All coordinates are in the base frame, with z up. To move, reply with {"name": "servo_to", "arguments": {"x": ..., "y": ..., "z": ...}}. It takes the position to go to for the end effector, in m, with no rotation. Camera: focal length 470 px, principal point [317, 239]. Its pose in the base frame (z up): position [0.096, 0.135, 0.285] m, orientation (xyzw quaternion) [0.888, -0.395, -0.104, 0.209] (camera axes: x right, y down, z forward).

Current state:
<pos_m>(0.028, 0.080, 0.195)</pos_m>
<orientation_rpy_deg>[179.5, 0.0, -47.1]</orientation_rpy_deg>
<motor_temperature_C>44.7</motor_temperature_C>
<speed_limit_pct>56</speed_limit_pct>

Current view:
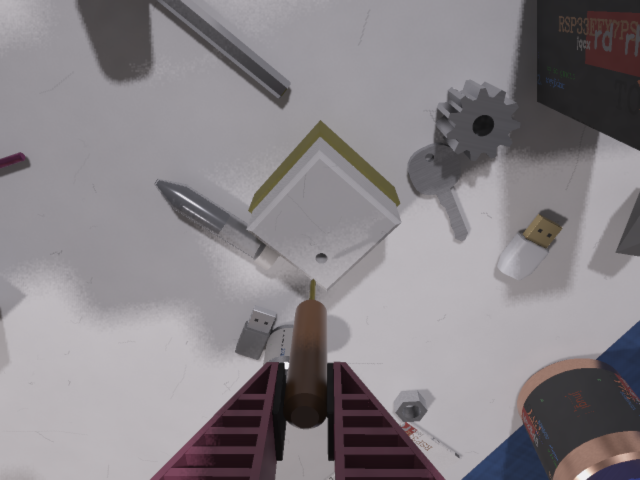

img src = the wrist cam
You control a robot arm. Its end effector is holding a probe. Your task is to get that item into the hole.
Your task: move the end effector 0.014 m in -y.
{"name": "servo_to", "arguments": {"x": 0.028, "y": 0.066, "z": 0.195}}

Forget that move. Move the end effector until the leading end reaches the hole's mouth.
{"name": "servo_to", "arguments": {"x": 0.032, "y": 0.080, "z": 0.184}}

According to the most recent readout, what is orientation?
[179.5, 0.0, -47.1]
